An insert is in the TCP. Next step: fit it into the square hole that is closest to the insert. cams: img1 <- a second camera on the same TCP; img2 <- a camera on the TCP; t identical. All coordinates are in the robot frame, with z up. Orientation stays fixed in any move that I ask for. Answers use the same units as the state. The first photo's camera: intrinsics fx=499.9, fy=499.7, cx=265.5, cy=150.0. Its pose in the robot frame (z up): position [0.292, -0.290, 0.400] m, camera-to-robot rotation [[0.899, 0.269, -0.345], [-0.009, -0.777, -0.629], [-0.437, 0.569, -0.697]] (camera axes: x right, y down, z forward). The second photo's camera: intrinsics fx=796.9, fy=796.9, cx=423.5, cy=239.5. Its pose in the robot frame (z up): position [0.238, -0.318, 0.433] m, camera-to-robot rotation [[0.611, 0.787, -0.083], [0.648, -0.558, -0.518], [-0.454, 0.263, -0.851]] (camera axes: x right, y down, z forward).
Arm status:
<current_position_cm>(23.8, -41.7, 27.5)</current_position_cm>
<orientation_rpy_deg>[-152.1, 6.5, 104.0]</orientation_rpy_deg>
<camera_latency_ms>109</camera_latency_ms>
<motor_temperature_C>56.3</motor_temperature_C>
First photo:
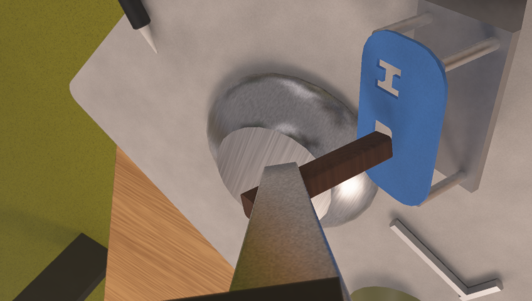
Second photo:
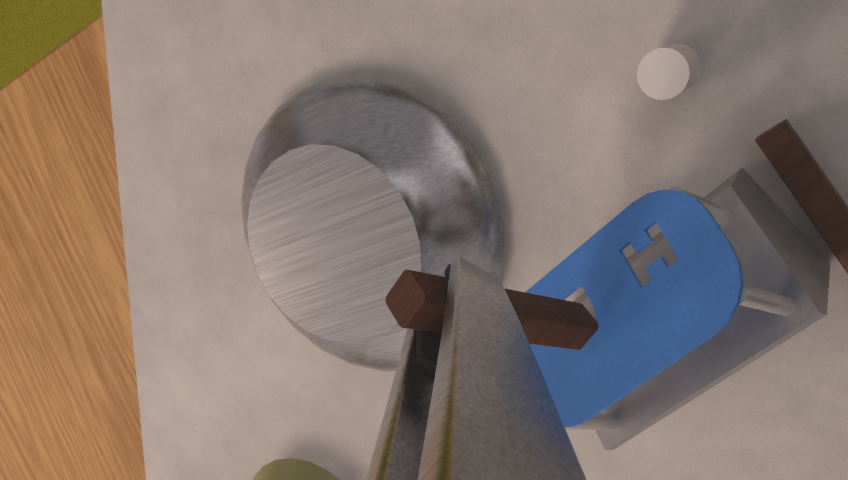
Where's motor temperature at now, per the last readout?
56.3 C
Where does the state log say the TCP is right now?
(23.8, -41.7, 27.5)
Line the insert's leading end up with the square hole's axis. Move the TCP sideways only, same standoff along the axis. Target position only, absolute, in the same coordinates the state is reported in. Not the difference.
(23.2, -42.0, 27.1)
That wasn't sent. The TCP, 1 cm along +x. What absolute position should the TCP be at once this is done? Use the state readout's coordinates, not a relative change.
(24.8, -41.7, 27.5)
